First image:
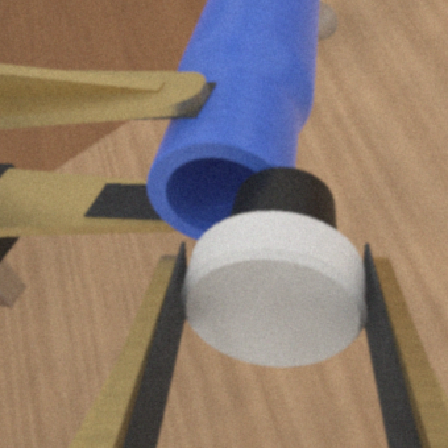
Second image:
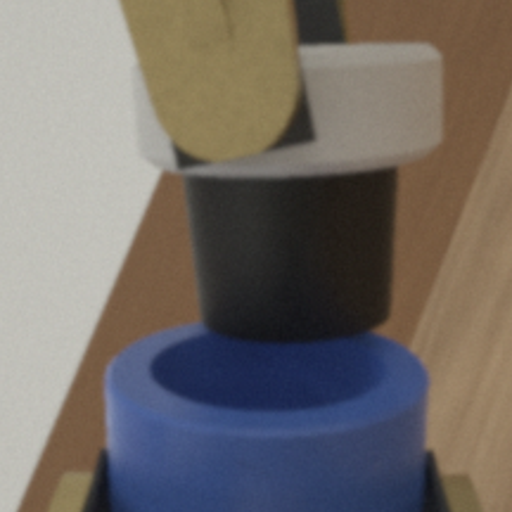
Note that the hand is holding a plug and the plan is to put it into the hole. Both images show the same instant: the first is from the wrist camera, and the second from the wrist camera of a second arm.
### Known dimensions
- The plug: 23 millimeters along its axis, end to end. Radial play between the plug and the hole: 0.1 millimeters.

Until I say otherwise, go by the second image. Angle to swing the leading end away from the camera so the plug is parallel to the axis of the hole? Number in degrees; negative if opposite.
0
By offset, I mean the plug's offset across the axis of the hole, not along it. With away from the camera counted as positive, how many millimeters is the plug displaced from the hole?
11.5 mm
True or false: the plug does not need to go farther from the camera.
True
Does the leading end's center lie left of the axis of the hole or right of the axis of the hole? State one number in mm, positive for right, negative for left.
2.3
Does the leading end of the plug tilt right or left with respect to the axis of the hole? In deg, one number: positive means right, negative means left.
3
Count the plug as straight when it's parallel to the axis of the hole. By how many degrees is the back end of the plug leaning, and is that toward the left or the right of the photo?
3°, toward the left.
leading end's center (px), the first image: (285, 206)
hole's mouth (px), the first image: (219, 199)
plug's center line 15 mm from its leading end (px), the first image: (277, 272)
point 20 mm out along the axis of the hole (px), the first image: (196, 293)
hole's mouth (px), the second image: (268, 364)
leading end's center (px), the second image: (295, 313)
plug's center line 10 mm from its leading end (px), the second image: (291, 205)
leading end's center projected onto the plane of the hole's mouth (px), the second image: (295, 321)
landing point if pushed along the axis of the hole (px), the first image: (285, 203)
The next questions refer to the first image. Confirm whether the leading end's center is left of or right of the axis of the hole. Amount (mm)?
right, 11.6 mm
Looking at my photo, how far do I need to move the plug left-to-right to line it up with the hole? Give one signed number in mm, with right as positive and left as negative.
-11.6 mm
